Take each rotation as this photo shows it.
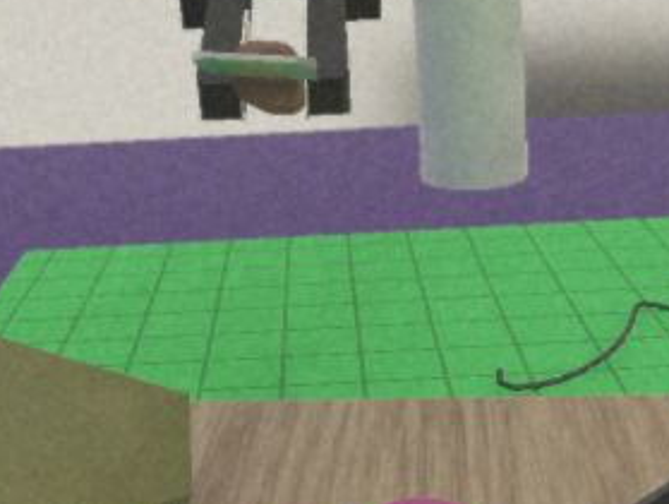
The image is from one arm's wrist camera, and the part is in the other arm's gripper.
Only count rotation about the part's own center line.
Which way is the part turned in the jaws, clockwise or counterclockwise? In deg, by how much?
5.9 degrees clockwise
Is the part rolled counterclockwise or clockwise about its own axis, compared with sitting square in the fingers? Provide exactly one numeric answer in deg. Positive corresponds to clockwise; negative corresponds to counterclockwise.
+5.9
